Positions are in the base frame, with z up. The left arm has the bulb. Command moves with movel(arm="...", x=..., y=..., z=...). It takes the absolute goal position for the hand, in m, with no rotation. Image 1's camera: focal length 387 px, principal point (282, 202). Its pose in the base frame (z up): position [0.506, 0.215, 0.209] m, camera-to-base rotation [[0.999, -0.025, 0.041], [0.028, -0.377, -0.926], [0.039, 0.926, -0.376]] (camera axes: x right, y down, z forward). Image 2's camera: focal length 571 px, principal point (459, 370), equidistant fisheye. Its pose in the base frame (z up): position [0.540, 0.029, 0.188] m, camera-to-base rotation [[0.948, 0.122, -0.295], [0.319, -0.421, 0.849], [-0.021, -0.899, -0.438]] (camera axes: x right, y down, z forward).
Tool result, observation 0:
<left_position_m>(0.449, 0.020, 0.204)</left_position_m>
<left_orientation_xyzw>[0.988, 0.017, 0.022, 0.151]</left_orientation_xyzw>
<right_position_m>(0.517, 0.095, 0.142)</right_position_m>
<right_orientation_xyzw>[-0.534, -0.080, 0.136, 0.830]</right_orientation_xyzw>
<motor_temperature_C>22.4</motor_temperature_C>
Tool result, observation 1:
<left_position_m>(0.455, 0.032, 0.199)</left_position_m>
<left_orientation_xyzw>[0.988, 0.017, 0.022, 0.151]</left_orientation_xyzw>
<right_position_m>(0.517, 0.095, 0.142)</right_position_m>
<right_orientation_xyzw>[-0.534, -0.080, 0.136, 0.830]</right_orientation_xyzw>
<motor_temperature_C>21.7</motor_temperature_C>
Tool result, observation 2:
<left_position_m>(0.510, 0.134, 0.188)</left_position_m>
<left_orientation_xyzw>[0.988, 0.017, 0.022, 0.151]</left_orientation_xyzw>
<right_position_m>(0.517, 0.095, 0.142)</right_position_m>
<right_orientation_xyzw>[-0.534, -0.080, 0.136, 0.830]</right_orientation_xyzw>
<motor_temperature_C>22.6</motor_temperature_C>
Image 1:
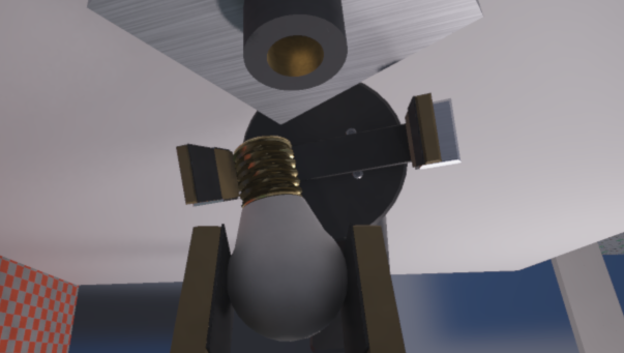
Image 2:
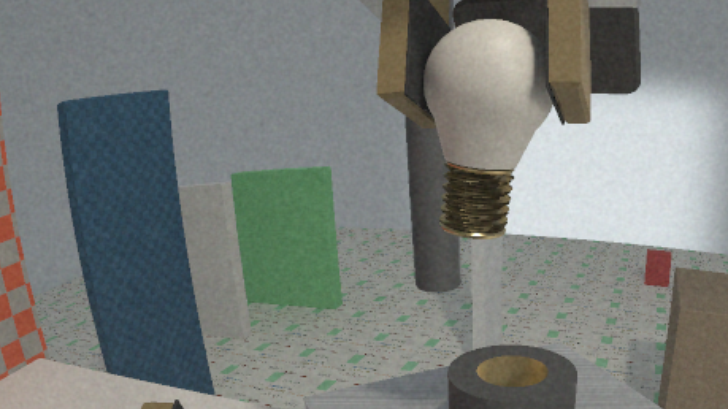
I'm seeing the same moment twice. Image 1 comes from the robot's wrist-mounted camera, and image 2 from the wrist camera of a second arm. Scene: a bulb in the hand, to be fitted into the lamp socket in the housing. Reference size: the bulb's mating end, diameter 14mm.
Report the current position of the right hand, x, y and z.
(0.517, 0.095, 0.142)
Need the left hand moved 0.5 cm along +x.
movel(arm="left", x=0.515, y=0.134, z=0.188)
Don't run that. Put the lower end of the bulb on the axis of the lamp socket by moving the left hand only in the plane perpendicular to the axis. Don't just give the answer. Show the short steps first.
Now at (0.510, 0.134, 0.188)
Move by (0.009, -0.003, 0.000)
x: 0.510 + 0.009 = 0.519
y: 0.134 - 0.003 = 0.131
z: 0.188 + 0.000 = 0.188
=> movel(arm="left", x=0.519, y=0.131, z=0.188)
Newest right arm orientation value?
[-0.534, -0.080, 0.136, 0.830]
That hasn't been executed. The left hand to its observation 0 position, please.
movel(arm="left", x=0.449, y=0.020, z=0.204)
